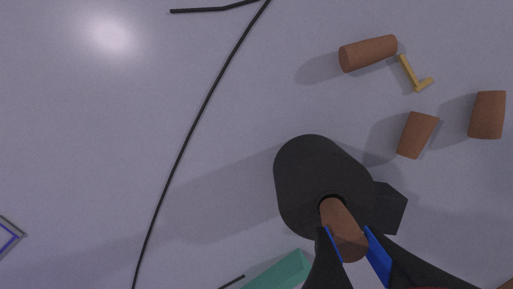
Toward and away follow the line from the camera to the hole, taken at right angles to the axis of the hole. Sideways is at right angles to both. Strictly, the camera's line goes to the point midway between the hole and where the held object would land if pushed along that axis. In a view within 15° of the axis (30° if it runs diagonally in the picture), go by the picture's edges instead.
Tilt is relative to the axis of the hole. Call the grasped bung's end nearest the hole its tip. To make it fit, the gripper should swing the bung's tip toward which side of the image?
Left
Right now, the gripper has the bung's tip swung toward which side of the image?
Right
